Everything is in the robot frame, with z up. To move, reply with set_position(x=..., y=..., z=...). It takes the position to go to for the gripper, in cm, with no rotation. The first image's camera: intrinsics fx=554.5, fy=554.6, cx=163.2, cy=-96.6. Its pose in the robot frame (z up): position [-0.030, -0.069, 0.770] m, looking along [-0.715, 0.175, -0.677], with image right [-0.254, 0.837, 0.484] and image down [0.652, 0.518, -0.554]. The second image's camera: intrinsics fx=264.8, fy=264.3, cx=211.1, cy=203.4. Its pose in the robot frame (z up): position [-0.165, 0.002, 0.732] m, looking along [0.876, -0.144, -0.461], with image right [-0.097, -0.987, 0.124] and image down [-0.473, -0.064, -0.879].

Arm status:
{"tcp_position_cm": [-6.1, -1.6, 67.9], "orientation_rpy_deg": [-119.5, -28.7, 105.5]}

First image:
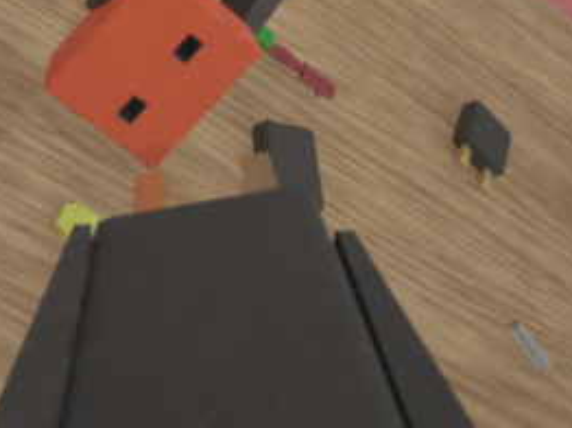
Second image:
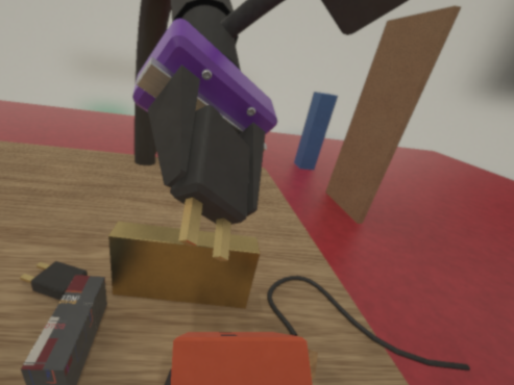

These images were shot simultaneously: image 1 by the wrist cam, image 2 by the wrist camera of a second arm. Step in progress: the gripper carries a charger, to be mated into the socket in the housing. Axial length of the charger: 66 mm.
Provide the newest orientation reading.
[-119.5, -28.7, 105.5]
